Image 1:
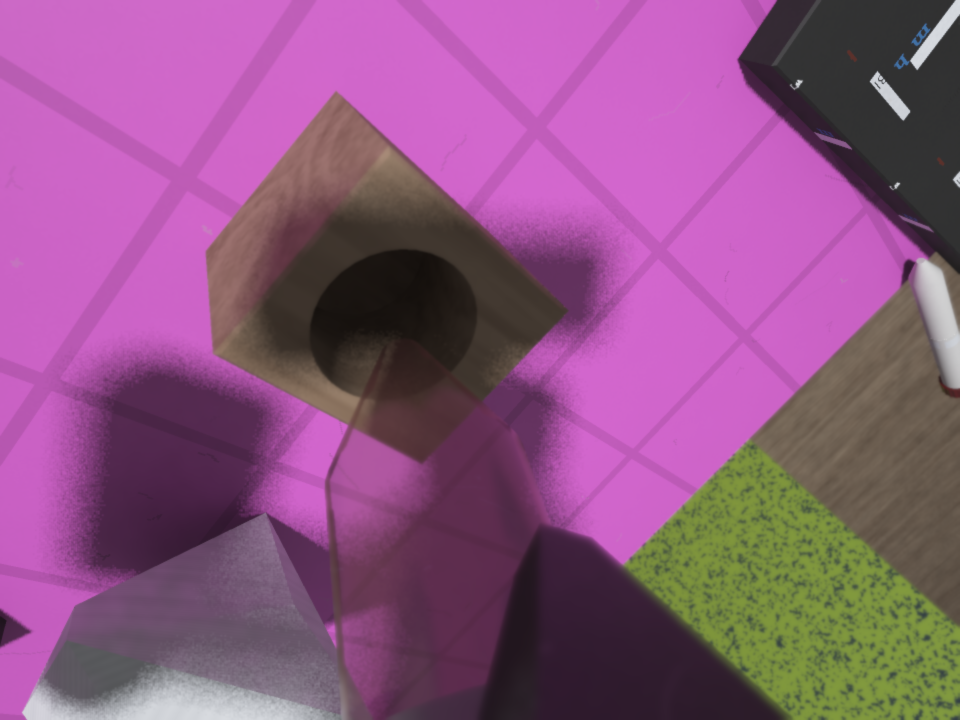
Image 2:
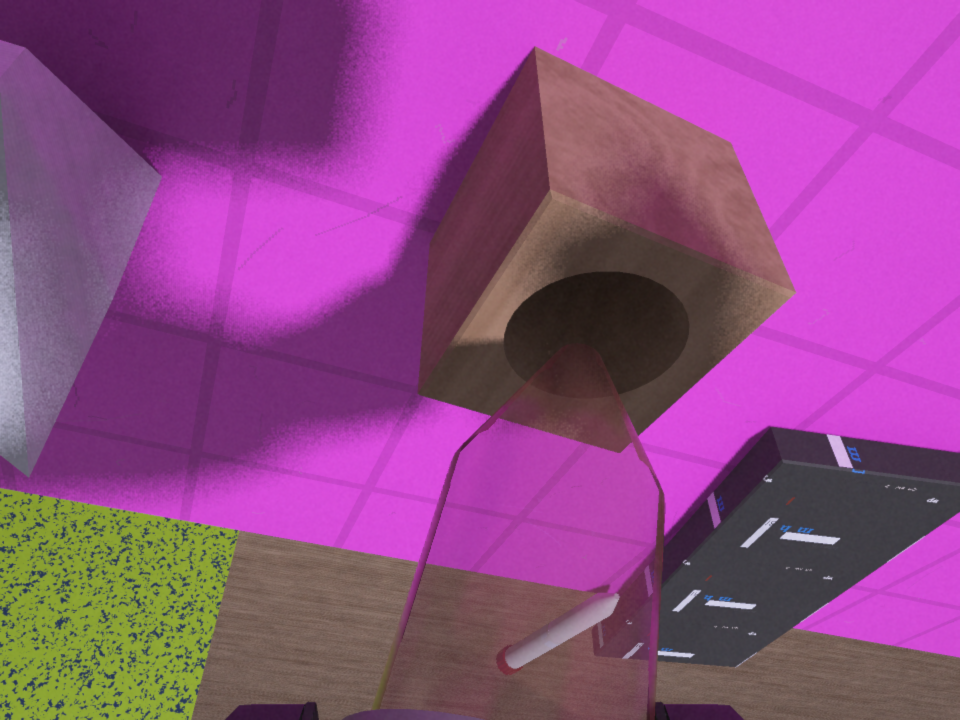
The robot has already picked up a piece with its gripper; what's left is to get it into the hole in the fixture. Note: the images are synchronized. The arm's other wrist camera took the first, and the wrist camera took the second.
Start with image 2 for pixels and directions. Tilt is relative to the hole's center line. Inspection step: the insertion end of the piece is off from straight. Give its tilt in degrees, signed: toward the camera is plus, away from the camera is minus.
-6°
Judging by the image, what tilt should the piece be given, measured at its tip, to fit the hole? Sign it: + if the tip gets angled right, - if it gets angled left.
-12°
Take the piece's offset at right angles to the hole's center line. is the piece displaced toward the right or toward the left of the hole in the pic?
toward the left
